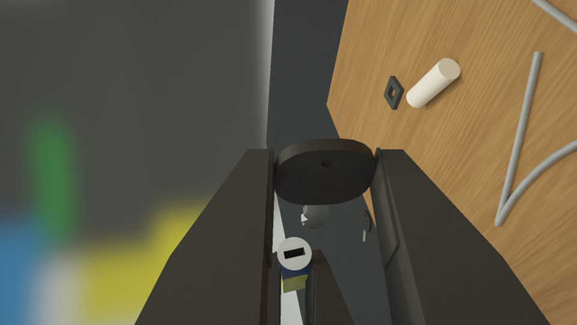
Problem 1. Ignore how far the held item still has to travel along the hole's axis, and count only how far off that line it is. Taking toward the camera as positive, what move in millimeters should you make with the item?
2 mm
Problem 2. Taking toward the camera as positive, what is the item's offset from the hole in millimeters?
-2 mm
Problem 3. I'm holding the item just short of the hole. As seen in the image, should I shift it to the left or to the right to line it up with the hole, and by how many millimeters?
To the left, 5 mm
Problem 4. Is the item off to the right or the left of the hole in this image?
The right
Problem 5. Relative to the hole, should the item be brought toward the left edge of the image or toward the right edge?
It should be brought toward the left edge.
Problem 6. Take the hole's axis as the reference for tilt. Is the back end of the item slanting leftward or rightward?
It slants rightward.
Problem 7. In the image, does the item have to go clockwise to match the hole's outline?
No.
